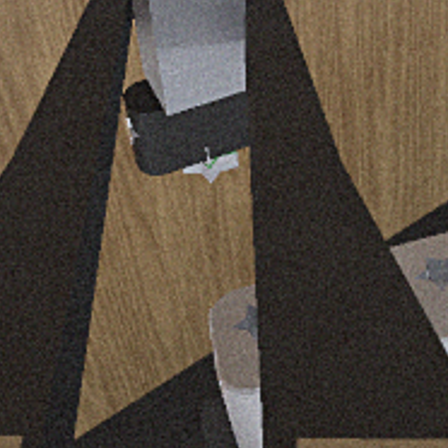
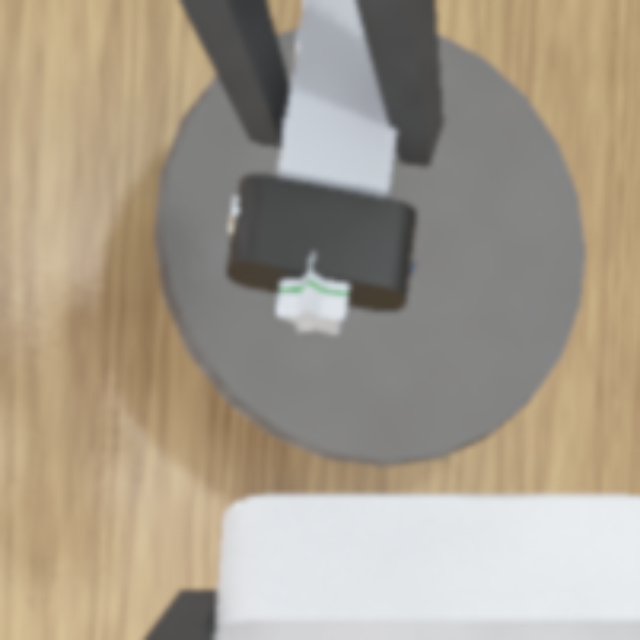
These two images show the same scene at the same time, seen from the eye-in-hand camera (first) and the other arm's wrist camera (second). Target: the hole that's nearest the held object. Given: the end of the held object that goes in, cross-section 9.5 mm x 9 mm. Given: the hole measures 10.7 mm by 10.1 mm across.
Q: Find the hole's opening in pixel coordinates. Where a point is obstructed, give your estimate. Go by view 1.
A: [260, 320]
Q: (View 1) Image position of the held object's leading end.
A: [210, 164]
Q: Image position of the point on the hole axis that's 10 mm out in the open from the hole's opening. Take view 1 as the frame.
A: [248, 277]
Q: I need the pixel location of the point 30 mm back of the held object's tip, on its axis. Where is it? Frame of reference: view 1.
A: [190, 21]
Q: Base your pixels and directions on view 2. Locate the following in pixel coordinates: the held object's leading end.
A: [312, 322]
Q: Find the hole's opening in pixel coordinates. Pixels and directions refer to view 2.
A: [310, 553]
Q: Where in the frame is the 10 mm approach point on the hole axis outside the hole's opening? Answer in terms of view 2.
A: [313, 484]
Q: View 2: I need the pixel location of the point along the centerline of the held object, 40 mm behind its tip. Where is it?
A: [347, 64]
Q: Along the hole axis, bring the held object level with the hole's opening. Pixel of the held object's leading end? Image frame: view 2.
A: [300, 553]
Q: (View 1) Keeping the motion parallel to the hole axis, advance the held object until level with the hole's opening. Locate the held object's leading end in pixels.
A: [253, 322]
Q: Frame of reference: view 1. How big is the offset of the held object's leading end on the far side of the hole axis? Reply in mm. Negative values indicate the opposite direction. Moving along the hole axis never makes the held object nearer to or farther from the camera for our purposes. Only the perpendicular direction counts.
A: -0.1
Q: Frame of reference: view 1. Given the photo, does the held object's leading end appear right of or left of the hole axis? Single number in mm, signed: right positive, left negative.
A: -1.3
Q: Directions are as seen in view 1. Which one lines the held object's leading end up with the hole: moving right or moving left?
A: Right
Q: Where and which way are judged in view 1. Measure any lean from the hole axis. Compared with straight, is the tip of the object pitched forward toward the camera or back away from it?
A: The tip is pitched back away from the camera.
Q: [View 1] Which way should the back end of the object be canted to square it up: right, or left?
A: It should be canted left.
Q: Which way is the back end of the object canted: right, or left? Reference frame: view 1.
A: It's canted right.
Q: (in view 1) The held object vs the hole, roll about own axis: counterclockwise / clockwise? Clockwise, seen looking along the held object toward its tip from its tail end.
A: Counterclockwise
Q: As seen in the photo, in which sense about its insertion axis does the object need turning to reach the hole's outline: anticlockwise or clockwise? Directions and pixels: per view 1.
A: clockwise
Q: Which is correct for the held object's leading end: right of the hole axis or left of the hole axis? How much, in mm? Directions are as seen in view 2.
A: Left, 1.3 mm
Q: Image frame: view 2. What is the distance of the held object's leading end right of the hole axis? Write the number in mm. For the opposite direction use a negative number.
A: -1.3
